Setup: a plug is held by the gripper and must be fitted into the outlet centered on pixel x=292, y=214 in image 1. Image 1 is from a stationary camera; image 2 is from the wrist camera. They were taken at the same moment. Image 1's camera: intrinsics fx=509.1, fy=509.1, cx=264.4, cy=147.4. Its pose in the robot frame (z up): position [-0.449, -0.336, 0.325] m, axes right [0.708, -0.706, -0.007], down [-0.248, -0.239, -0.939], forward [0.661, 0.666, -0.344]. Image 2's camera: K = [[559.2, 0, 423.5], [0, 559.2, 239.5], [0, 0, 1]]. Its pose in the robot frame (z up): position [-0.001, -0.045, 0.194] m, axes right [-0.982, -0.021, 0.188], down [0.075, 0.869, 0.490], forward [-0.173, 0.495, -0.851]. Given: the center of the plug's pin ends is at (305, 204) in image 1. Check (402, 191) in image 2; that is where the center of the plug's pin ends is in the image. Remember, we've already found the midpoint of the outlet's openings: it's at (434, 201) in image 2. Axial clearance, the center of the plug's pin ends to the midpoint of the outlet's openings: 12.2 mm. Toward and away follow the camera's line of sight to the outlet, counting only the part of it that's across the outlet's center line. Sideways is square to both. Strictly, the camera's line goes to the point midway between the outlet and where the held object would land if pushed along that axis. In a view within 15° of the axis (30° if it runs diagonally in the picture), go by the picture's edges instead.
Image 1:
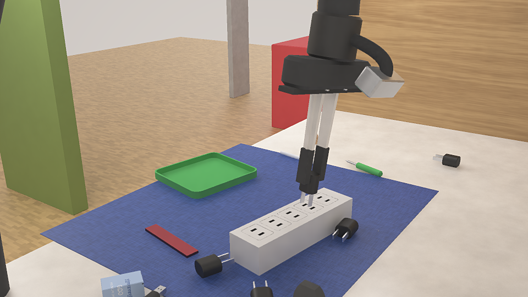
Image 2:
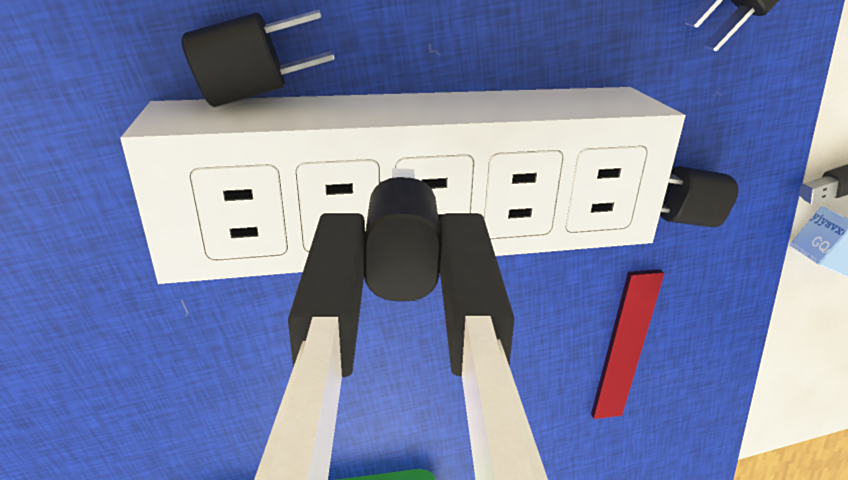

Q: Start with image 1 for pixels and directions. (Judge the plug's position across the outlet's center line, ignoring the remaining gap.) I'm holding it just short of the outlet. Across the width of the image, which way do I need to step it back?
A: To the left.
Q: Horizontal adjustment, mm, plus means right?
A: -15.6 mm
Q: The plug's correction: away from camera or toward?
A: Toward the camera.
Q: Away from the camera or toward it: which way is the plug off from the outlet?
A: away
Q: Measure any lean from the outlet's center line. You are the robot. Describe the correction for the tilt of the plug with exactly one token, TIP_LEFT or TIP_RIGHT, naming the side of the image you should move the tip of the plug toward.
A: TIP_RIGHT
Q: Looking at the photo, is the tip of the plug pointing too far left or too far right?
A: It's pointing too far left.
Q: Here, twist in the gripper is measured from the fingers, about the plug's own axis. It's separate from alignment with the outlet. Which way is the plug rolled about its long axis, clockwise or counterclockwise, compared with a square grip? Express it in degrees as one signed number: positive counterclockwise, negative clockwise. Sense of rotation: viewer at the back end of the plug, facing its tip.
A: -2
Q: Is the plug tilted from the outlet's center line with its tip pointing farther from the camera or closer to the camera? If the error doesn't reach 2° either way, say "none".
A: closer
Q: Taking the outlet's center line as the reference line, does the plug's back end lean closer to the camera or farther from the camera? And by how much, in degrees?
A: farther, 5°
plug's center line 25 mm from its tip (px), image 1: (308, 185)
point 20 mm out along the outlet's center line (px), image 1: (292, 199)
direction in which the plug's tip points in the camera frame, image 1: [-0.13, 0.95, 0.27]
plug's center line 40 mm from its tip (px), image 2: (402, 258)
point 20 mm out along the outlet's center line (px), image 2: (448, 231)
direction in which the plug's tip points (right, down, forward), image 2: [-0.03, -0.46, 0.89]
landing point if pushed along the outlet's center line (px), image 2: (396, 174)
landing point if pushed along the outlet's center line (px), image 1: (305, 213)
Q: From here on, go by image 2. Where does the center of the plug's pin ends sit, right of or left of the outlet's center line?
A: left
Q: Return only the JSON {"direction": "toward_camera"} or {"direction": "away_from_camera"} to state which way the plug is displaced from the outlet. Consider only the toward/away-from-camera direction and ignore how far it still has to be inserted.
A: {"direction": "toward_camera"}
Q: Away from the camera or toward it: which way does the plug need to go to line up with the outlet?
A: away
